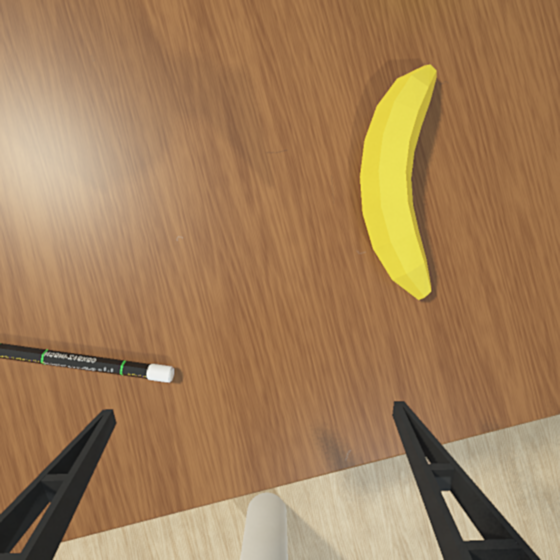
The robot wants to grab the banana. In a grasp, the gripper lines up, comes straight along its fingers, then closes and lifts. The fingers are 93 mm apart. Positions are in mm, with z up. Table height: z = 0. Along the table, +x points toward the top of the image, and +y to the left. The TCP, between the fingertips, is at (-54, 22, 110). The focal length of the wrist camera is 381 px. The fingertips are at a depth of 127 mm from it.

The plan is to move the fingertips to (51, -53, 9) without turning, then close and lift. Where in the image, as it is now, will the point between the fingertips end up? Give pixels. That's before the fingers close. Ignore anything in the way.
(389, 180)

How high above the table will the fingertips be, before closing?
9 mm

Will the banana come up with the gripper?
Yes
